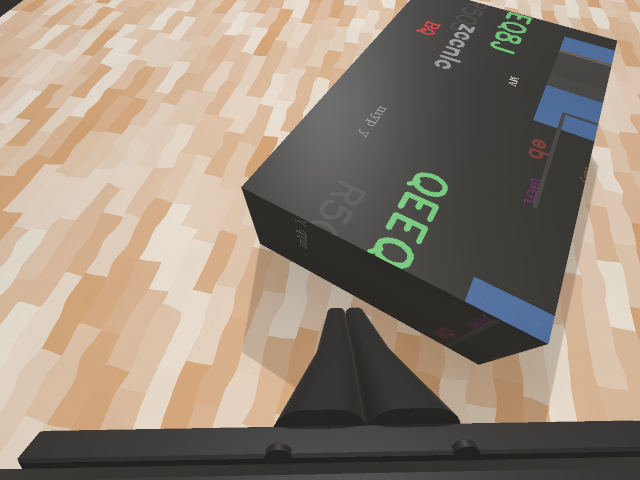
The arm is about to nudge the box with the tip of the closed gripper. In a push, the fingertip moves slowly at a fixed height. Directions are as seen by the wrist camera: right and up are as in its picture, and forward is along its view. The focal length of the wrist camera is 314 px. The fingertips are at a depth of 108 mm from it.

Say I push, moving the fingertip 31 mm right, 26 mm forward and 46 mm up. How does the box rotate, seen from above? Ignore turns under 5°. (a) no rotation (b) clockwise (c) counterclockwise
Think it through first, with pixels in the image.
The push goes from (344, 316) to (411, 193).
In the image, it goes mostly up.
The center of mass is at (444, 138). Projected to the push's height, it's at (456, 112).
The push's line passes through the center of mass.
Pushing up, through the center of mass, slides it with almost no turn.
Answer: a

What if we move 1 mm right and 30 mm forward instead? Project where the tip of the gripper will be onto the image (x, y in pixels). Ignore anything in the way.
(340, 300)

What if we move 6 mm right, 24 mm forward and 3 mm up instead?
(354, 295)

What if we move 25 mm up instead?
(344, 245)

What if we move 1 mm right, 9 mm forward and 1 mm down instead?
(344, 314)

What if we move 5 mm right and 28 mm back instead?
(371, 343)

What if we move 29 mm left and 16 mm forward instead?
(268, 307)

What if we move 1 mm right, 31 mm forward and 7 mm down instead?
(340, 316)
